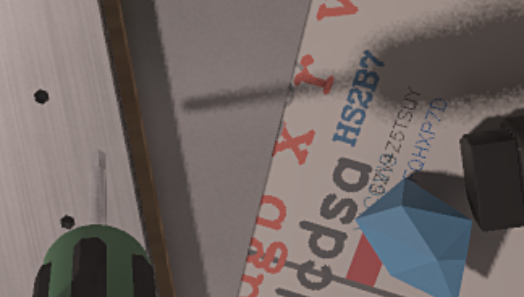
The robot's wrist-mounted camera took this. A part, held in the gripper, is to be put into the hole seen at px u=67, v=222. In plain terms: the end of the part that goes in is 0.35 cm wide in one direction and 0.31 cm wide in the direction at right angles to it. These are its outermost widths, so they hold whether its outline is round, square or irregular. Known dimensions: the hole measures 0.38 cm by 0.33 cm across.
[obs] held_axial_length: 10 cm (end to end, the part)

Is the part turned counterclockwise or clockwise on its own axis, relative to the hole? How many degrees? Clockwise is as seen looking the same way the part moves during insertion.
Hard to tell from this view: probably between 18° clockwise and 10° counterclockwise. A closer look or another angle would help.
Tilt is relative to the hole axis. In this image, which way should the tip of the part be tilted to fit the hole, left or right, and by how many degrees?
Right, 5 degrees
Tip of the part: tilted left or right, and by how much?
Left by 5°
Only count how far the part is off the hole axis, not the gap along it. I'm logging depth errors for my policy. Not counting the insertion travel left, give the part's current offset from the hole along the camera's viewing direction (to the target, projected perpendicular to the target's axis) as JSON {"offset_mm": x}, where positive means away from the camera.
{"offset_mm": -22}
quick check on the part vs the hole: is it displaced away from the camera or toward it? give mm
toward the camera, 22 mm
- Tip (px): x=98, y=156
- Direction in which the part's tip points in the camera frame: [0.04, -0.23, 0.97]
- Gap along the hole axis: 10 mm
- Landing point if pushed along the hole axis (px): x=102, y=140
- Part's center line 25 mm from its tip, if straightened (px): x=88, y=201
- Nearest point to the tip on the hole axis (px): x=62, y=241
